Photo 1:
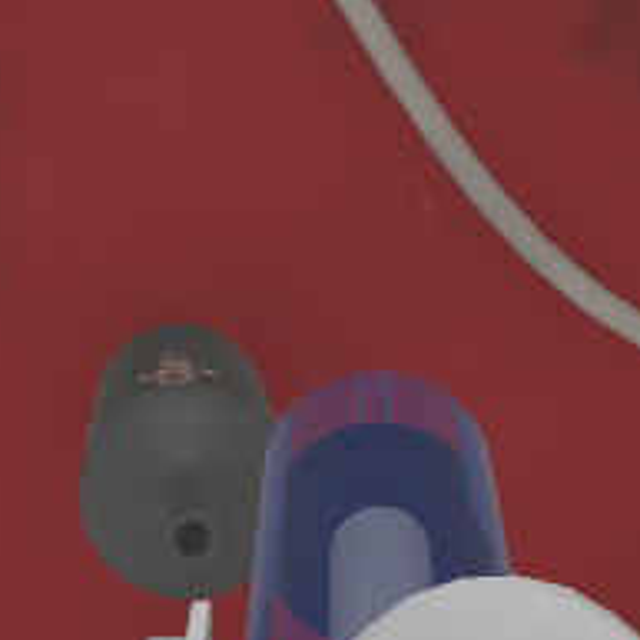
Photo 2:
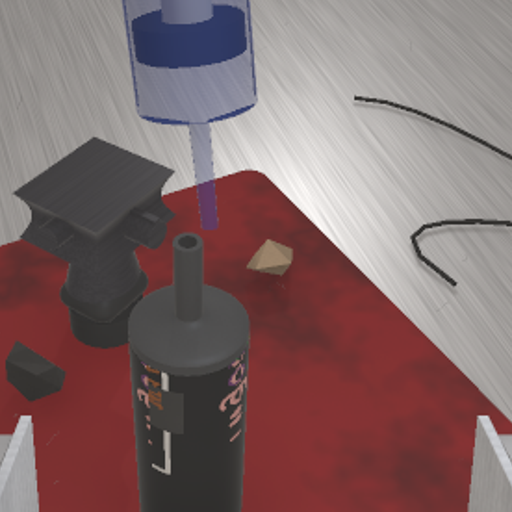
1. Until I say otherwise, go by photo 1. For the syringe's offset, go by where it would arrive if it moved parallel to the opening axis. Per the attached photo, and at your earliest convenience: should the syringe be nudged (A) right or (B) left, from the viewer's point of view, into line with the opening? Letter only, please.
B
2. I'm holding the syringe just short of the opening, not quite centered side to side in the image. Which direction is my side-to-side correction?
Leftward.
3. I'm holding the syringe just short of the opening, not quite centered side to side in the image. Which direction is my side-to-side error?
Rightward.
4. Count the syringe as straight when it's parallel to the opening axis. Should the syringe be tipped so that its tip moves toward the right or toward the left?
Its tip should move toward the left.
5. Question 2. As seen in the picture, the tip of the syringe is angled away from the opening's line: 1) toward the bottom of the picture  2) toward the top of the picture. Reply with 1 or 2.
2
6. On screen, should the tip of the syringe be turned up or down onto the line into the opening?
down
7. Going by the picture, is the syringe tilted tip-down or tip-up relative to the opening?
tip-up
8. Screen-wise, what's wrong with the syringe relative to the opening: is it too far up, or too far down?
It's too far up on the screen.
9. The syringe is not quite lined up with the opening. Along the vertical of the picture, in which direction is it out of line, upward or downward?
Upward
